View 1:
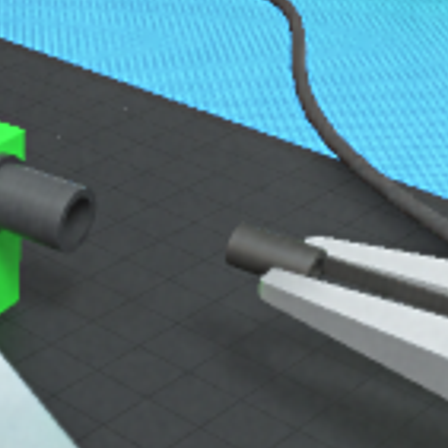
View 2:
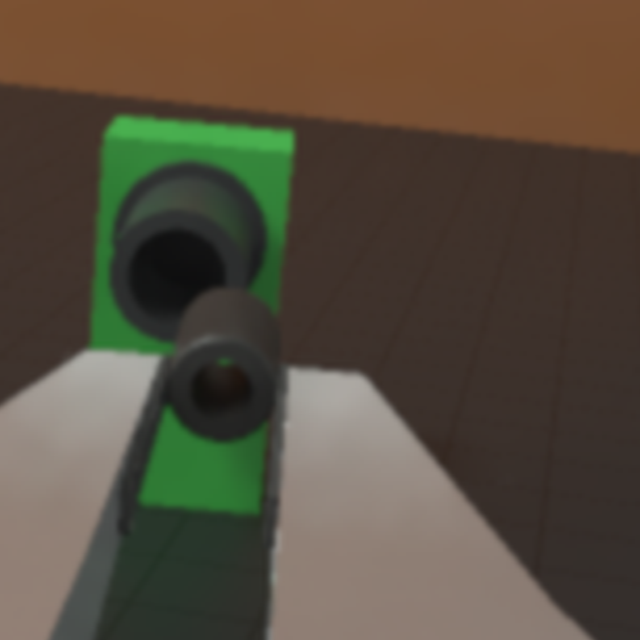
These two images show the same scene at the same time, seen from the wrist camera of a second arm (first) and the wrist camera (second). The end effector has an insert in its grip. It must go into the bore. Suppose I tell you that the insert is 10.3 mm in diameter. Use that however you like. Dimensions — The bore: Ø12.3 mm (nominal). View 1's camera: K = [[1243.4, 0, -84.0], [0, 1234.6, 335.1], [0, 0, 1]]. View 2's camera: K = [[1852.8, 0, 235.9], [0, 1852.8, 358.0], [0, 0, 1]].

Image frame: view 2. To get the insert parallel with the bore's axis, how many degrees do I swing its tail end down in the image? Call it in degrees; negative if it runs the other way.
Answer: 0.0

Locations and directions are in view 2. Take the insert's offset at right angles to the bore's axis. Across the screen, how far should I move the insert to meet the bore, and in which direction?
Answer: 8.2 mm to the left

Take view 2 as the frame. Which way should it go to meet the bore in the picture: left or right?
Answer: Left

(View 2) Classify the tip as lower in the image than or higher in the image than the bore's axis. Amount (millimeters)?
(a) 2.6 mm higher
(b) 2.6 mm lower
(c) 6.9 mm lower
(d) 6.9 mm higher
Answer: a

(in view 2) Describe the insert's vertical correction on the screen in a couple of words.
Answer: Move it down
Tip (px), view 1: (236, 244)
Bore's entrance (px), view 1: (77, 220)
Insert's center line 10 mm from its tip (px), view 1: (277, 257)
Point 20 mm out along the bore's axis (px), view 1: (148, 245)
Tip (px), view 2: (229, 336)
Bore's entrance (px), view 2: (177, 277)
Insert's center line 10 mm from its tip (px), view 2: (225, 363)
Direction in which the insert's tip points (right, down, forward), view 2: [0.04, -0.27, 0.96]
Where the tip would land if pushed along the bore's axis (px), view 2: (244, 257)
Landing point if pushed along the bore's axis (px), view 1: (95, 197)
